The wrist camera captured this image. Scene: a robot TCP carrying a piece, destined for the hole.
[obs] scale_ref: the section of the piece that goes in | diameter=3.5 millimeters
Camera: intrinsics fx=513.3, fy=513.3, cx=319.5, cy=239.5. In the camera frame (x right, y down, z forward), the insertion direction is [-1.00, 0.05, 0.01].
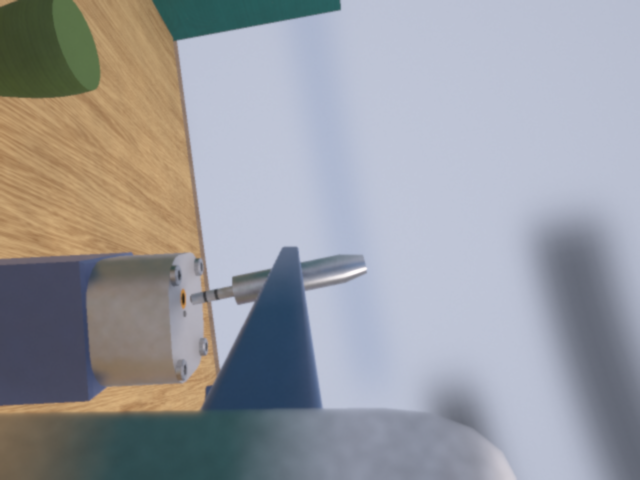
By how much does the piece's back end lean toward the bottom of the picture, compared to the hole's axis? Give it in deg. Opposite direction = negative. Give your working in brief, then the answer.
Tip at (191, 299)
50 mm back along its center line: (349, 267)
If it were straight, that would be at (352, 291)
The difference has a component of 24.7 px toward the top of the picture
At about 3.25 px/mm, that's 24.7 / 3.25 = 7.6 mm
Its back end leans asin(7.6 / 50) = 9° that way, so its tip points toward the bottom of the picture
Answer: -9

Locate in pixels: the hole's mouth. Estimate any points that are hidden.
(183, 298)

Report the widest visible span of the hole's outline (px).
12

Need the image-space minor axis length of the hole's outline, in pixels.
3

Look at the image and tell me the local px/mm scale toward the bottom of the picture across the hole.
3.2

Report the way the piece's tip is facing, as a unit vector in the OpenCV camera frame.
[-0.98, 0.20, 0.00]

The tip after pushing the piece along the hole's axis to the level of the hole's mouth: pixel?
(182, 300)
